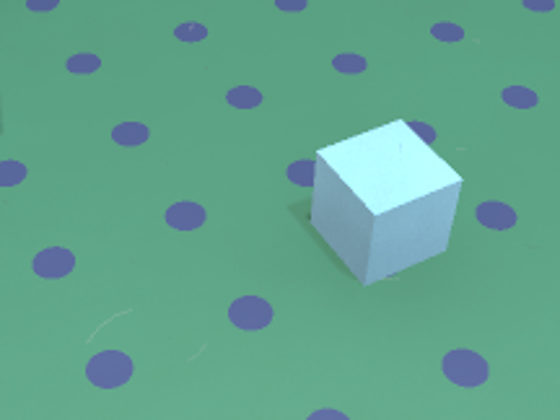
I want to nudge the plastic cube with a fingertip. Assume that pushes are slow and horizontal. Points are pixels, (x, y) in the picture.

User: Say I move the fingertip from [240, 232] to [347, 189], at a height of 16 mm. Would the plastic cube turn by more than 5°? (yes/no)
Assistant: yes
